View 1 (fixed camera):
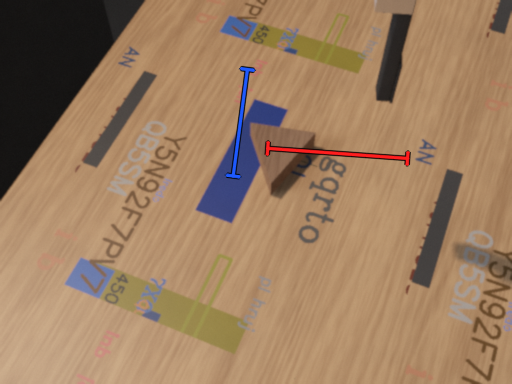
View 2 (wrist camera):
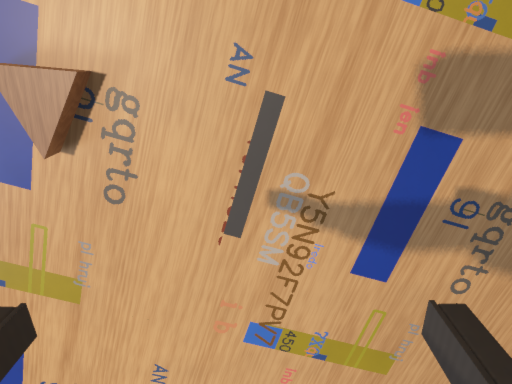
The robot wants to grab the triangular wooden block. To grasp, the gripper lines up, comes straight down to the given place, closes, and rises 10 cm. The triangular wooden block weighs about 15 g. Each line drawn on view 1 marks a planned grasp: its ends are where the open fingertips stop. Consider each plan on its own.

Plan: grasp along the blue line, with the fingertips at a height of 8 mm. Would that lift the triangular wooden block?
No.

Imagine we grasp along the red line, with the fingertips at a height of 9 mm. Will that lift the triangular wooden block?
No
